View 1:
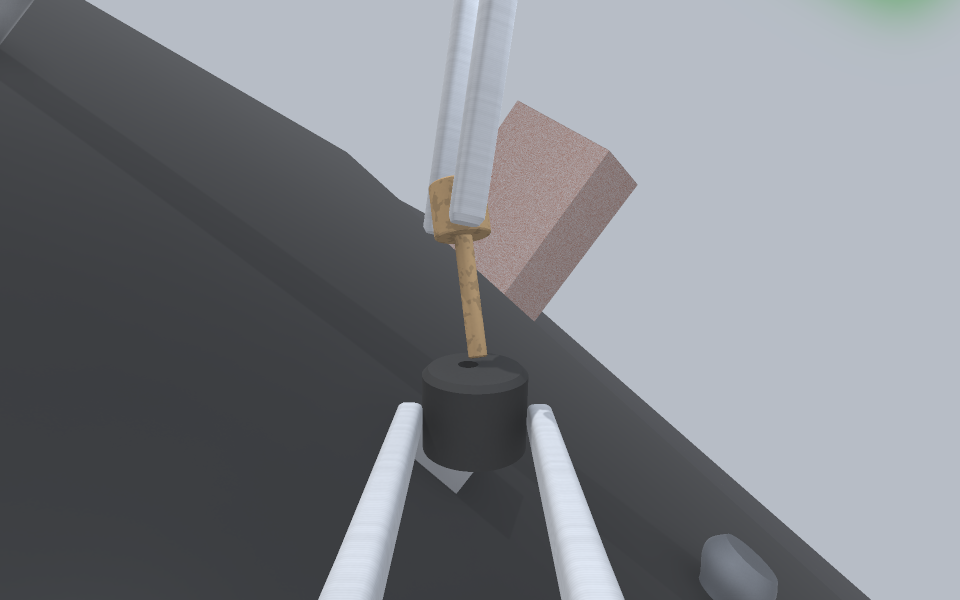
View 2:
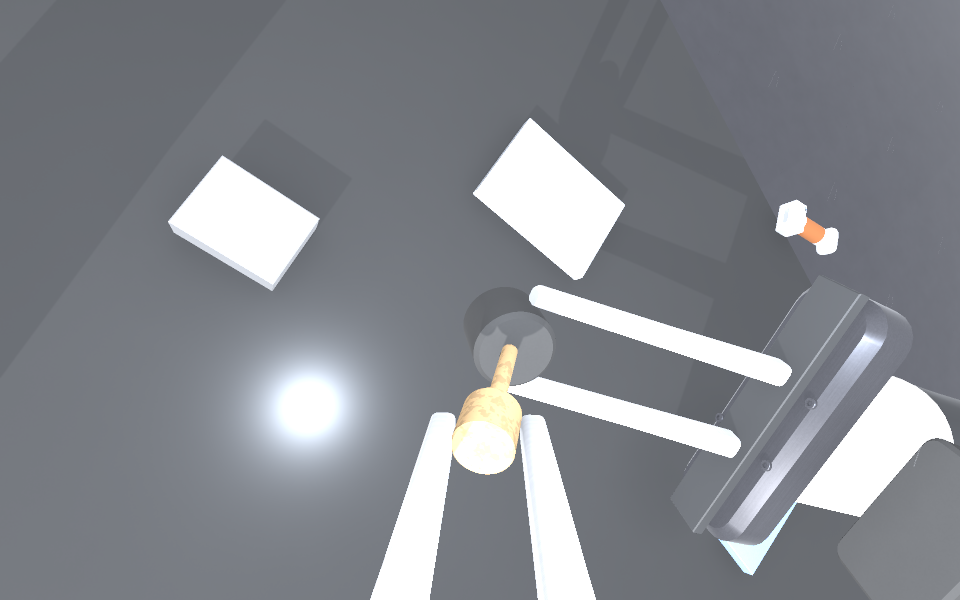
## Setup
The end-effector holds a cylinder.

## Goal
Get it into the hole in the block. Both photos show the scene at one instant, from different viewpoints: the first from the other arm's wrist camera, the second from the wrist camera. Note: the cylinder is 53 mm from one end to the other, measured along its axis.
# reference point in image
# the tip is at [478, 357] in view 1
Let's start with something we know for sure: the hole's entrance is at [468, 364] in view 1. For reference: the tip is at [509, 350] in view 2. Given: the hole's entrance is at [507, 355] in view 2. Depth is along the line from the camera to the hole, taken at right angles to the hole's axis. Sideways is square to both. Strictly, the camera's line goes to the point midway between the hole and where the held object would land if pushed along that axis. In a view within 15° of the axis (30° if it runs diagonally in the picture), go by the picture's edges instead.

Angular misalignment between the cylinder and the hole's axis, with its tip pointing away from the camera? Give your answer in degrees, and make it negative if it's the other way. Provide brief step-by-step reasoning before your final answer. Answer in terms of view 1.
If it were straight, the cylinder would be seen about 71° from end-on
It's seen about 91° from end-on
Its tail end leans 91 - 71 = 20° away from the camera, so its tip points toward the camera
Answer: -20

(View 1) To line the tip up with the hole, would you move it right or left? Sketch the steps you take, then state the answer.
Tip at [478, 357], hole at [468, 364]
Gap along the axis ≈ 1.8 mm
Pushed straight in, it lands at [478, 363]
Its miss has a component of 9.9 px right
Scale that way ≈ 3.39 px/mm
Offset = 9.9 / 3.39 = 2.9 mm
Answer: left
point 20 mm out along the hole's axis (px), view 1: [468, 298]
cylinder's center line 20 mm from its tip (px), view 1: [469, 291]
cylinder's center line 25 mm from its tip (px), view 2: [498, 389]
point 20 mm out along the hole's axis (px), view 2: [522, 386]
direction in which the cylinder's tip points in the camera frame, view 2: [0.19, -0.40, 0.90]
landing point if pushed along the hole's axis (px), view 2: [508, 348]
